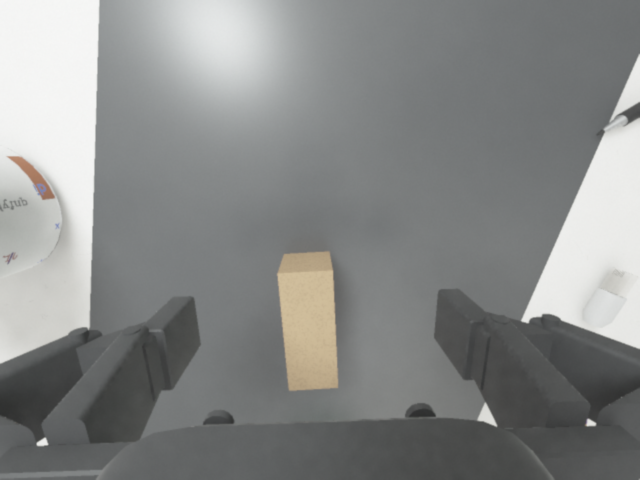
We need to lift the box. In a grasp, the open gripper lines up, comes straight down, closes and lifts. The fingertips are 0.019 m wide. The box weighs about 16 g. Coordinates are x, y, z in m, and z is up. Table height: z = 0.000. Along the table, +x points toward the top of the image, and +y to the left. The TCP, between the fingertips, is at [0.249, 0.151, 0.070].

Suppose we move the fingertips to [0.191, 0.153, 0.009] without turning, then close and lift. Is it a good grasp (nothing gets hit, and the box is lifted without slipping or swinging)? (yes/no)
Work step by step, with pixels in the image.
Open fingertips: [241, 353] and [384, 349]
Their height above the table: 0.009 m
Way in: clear.
The fingers overlap it by 0.024 m from their tips.
Width at the pads: 0.028 m
Once gripped, the pads press on it head-on.
Weight: about 16 g
Center of mass: [310, 318], 0.030 m horizontally from the middle of where it's gripped
The pads can hold that.
Answer: yes

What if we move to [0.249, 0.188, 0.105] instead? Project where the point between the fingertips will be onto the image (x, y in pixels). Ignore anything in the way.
[179, 387]

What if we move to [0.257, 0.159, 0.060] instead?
[297, 290]
